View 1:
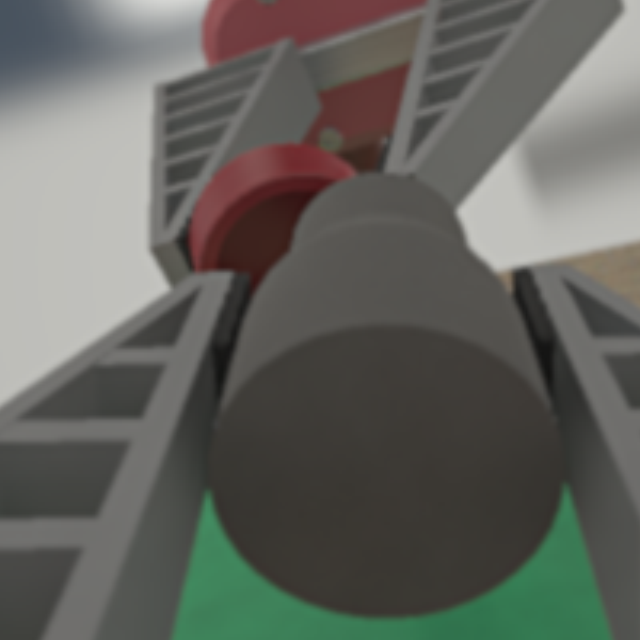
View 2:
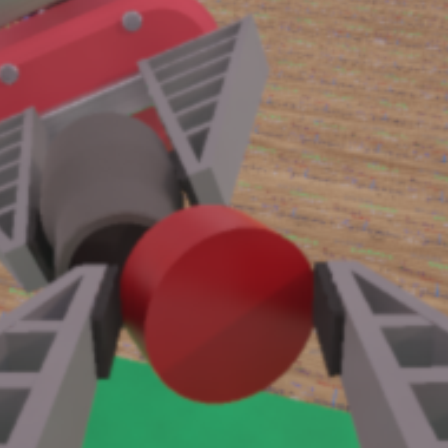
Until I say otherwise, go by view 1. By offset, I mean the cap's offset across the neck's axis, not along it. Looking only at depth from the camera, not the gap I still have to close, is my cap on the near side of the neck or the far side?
It's on the far side.
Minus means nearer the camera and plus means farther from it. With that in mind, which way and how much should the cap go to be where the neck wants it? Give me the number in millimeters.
-4.9 mm
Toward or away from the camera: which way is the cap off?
Away from the camera
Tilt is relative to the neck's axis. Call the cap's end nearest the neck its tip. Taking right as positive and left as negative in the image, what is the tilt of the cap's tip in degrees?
15°
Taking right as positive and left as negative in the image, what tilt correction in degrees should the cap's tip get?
-15°
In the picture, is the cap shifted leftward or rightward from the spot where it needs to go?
It's shifted leftward.
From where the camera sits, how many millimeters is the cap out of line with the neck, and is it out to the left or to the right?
9.1 mm, to the left
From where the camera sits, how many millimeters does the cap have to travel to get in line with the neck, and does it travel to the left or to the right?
9.1 mm, to the right
